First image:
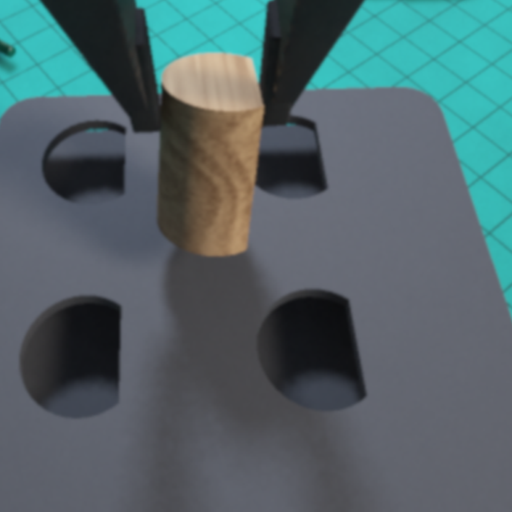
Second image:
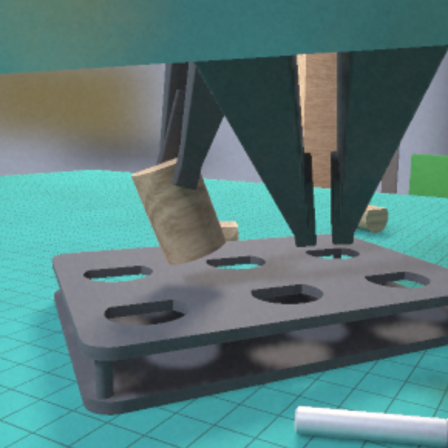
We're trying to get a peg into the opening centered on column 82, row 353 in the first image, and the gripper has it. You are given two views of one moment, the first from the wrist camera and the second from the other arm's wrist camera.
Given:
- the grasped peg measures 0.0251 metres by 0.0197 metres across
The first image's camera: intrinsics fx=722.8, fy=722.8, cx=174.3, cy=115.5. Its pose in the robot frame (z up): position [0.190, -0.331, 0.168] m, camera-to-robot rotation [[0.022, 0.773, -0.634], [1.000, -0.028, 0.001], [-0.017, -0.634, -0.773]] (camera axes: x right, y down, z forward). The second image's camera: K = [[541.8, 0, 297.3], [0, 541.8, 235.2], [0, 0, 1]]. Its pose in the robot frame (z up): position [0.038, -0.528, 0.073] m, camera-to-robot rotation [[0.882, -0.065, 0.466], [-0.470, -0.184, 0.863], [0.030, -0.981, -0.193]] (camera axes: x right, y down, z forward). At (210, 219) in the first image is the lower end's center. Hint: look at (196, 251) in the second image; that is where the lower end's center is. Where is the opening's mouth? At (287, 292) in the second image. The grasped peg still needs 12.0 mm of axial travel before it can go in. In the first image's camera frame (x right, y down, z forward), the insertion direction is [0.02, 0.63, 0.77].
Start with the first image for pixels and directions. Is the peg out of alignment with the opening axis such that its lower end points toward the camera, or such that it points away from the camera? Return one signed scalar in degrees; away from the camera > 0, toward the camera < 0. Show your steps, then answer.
Lower end at (210, 219)
30 mm back along its center line: (220, 106)
If it were straight, that would be at (214, 140)
The difference has a component of 38.2 px away from the camera
At about 3.86 px/mm, that's 38.2 / 3.86 = 9.9 mm
Its top leans asin(9.9 / 30) = 19° that way, so its lower end points toward the camera
Final answer: -19
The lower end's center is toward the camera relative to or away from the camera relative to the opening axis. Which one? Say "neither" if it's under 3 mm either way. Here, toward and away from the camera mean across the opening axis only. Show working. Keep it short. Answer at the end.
The first image: lower end at (210, 219), opening at (82, 353)
The second image: lower end at (196, 251), opening at (287, 292)
Let g be the gap along the axis, d the offset away from the first image's camera, and s the offset to the right in the first image
s ≈ 31.9 mm
In the first image it looks 18.1 mm out along the axis: 0.38 g + 0.9 d - 0.23 s = 18.1
In the second image it looks 15.7 mm out along the axis: 0.96 g - 0.16 d + 0.25 s = 15.7
Solving: g = 11.9 mm, d = 23.2 mm
Final answer: away
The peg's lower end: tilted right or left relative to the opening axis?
left
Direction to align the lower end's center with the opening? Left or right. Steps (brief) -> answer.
Lower end at (210, 219), opening at (82, 353)
Gap along the axis ≈ 12.0 mm
Pushed straight in, it lands at (209, 245)
Its miss has a component of 137.7 px right
Scale that way ≈ 4.32 px/mm
Offset = 137.7 / 4.32 = 31.9 mm
Final answer: left
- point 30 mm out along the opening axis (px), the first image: (63, 293)
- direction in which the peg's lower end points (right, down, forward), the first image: [-0.04, 0.86, 0.51]
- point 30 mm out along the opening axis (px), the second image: (289, 214)
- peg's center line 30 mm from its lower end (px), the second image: (169, 180)
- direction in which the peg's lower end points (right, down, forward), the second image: [0.30, 0.91, 0.28]
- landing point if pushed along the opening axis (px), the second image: (196, 279)
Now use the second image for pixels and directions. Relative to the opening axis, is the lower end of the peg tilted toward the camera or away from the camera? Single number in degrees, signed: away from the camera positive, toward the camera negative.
4
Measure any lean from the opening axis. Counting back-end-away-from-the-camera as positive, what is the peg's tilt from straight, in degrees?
-4 degrees
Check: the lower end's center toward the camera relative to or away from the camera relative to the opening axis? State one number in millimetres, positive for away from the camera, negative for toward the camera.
17.5
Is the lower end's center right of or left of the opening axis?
left
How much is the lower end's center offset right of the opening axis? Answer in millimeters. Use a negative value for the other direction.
-35.3
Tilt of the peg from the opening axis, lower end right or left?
right
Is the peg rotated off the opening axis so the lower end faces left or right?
right
